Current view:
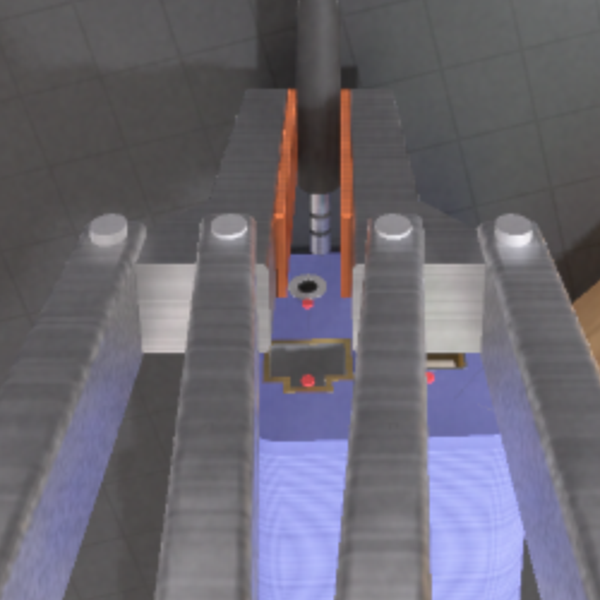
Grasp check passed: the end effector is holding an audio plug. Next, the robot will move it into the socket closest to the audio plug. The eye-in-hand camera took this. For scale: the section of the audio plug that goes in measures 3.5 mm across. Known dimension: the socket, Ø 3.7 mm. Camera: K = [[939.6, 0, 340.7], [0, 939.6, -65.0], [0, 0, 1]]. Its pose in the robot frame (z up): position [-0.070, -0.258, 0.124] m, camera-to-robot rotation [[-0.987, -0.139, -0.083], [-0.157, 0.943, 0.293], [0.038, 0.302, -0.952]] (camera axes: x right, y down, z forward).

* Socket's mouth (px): (307, 286)
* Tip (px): (320, 251)
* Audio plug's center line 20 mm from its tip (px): (319, 151)
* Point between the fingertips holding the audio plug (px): (319, 123)
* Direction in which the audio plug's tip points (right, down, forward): [0.00, 0.95, 0.30]
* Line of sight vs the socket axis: 51.9°
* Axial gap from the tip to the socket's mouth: 7 mm
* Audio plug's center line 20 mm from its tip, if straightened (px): (319, 151)
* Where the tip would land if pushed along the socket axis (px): (320, 286)
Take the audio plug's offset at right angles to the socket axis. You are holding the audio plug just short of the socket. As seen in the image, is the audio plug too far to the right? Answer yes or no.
Yes
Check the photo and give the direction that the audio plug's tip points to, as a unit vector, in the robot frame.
[-0.16, 0.99, 0.00]
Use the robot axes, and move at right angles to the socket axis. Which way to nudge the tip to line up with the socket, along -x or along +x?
+x
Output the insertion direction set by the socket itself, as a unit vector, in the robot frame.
[-0.16, 0.99, 0.00]
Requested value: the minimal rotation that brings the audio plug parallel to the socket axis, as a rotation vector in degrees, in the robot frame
[0, 0, 0]
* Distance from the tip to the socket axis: 2 mm
